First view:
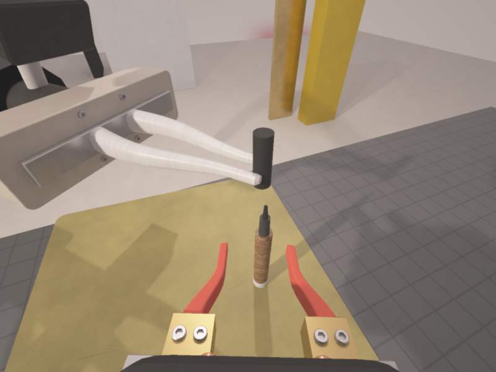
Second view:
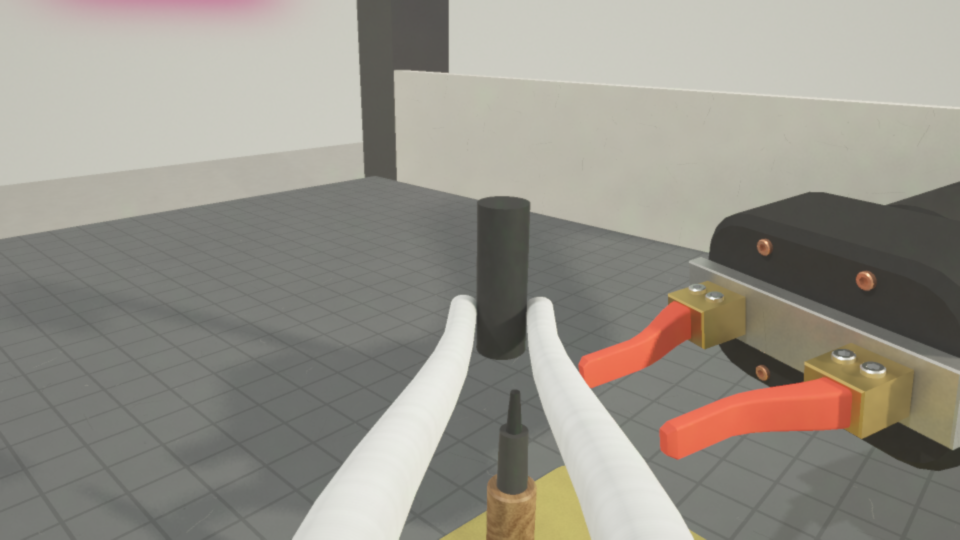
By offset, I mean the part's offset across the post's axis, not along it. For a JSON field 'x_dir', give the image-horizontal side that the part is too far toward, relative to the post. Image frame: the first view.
left

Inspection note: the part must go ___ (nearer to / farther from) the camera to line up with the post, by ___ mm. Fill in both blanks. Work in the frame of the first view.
Nearer to, 5 mm

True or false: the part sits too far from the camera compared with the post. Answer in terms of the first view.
True

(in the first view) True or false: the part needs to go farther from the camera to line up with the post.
False
